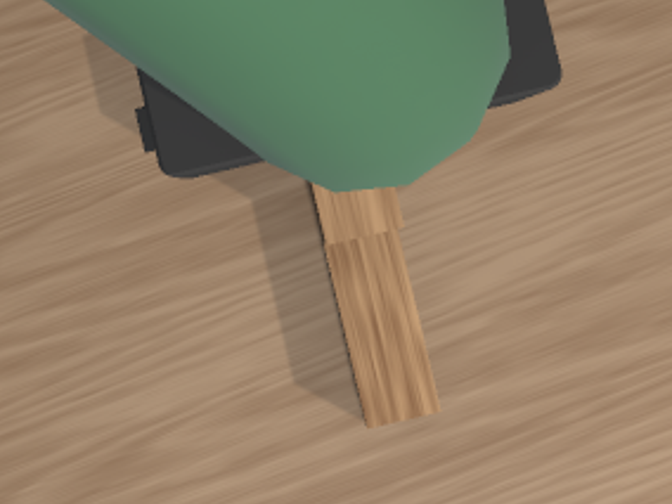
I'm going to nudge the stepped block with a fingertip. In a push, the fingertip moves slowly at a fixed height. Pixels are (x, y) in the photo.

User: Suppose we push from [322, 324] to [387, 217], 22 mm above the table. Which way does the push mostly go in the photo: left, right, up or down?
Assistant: up

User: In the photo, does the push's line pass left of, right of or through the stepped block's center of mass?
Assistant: Through it

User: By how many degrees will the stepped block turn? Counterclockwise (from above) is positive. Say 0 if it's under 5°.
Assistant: 0
